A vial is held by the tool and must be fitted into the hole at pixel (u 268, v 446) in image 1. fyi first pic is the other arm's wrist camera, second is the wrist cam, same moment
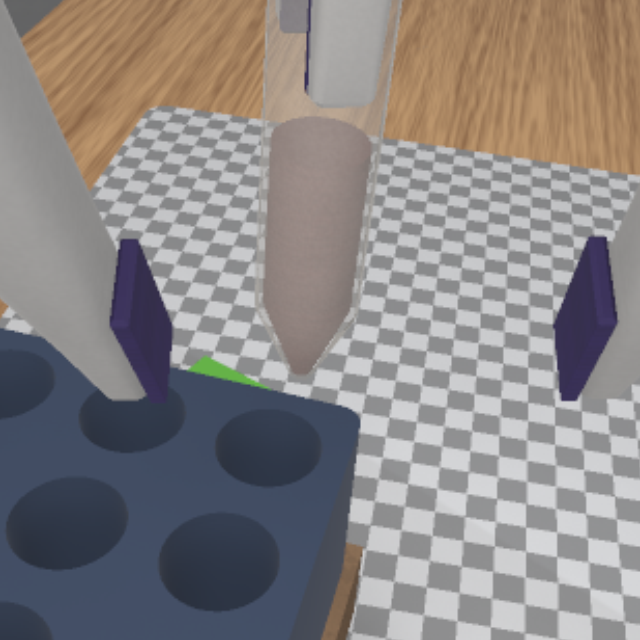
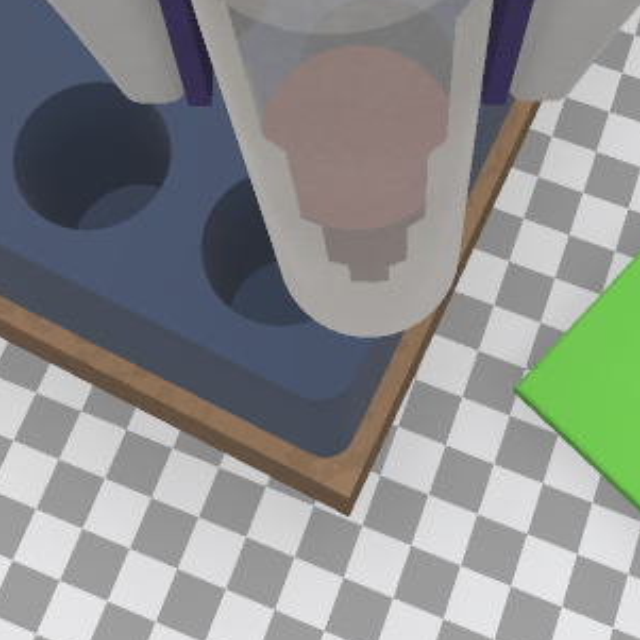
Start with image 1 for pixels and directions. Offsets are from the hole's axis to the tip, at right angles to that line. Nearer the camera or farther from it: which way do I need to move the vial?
Nearer the camera.

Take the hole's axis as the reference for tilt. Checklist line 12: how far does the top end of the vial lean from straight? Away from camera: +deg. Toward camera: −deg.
-2°

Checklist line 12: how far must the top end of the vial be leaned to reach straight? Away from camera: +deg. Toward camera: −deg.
2°

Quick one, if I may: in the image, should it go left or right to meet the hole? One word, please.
left
